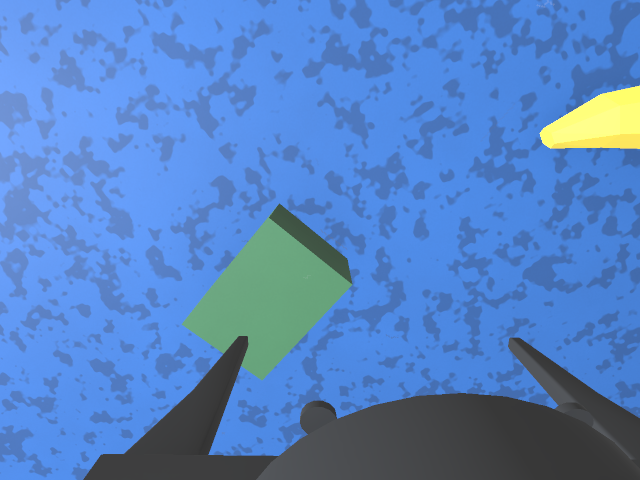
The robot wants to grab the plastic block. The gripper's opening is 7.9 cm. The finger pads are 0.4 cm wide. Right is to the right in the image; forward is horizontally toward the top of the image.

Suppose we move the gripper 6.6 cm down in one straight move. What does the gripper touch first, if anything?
The plastic block

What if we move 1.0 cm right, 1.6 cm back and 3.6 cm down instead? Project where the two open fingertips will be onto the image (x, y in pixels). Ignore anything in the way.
(292, 327) and (481, 328)

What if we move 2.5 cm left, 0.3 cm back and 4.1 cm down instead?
(209, 292) and (396, 293)

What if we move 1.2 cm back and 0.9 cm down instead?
(255, 357) and (489, 358)
